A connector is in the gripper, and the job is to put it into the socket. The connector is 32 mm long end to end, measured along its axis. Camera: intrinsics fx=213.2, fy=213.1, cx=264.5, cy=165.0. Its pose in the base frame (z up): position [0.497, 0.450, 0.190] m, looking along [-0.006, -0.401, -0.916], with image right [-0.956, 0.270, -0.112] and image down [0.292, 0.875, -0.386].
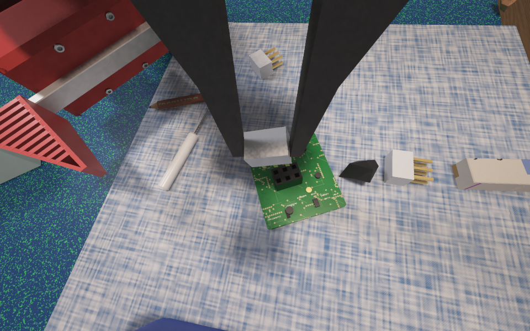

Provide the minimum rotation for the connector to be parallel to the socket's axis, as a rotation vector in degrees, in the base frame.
[4, -9, 0]
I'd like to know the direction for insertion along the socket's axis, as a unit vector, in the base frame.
[0.00, 0.00, -1.00]
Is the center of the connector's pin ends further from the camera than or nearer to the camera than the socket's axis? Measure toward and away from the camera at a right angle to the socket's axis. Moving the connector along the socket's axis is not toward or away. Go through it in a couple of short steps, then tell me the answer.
Lower end at x=275, y=160, socket at x=286, y=173
Gap along the axis ≈ 33.4 mm
Pushed straight in, it lands at x=278, y=176
Its miss has a component of 2.1 px nearer to the camera
Scale that way ≈ 1.12 px/mm
Offset = 2.1 / 1.12 = 1.9 mm
Answer: Nearer
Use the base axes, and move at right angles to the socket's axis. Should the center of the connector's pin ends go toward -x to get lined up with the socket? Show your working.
Move to the right ≈ 6.9 mm, along [-0.98, 0.21, 0.00]
Move further from the camera ≈ 1.9 mm, along [-0.21, -0.98, 0.00]
x: 6.9 × -0.98 + 1.9 × -0.21 = -7.2 mm
Answer: Yes
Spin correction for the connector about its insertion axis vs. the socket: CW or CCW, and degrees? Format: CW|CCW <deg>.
CCW 15
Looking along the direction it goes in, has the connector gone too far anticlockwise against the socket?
No
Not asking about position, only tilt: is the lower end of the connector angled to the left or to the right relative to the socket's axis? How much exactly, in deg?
Right, 8°
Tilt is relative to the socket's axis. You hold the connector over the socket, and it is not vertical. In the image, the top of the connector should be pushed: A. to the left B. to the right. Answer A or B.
B
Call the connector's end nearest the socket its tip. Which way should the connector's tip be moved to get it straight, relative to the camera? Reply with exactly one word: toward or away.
toward
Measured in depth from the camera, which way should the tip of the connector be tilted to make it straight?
Toward the camera
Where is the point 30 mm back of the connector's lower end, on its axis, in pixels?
x=265, y=144
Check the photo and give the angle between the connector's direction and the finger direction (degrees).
19°
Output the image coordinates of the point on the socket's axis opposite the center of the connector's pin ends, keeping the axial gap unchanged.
x=285, y=156
